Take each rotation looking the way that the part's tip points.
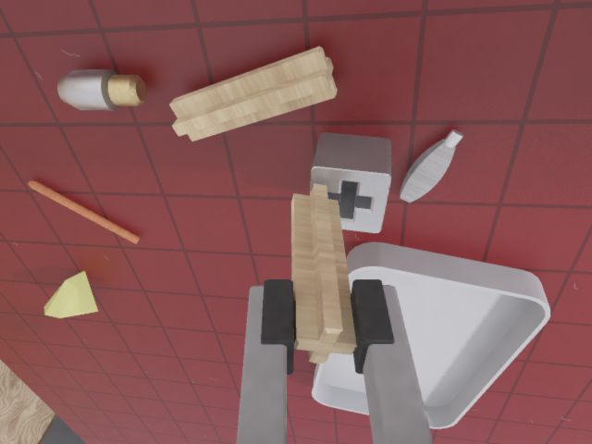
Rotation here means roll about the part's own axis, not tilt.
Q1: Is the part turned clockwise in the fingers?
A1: Yes
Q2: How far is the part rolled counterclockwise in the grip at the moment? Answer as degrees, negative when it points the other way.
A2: -11.7
